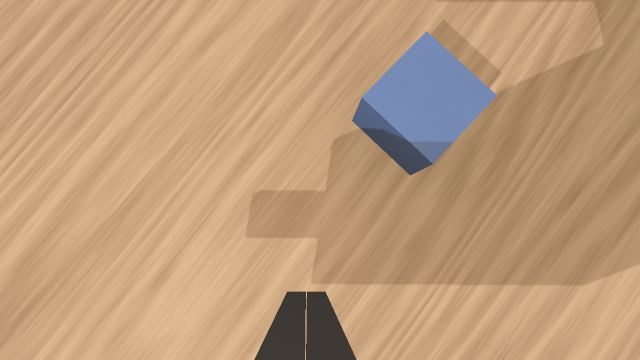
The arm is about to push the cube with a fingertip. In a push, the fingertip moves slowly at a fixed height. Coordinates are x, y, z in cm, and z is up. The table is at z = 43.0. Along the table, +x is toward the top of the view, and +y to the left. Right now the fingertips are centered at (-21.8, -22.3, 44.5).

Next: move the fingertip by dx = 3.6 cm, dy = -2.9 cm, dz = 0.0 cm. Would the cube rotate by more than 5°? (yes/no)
yes
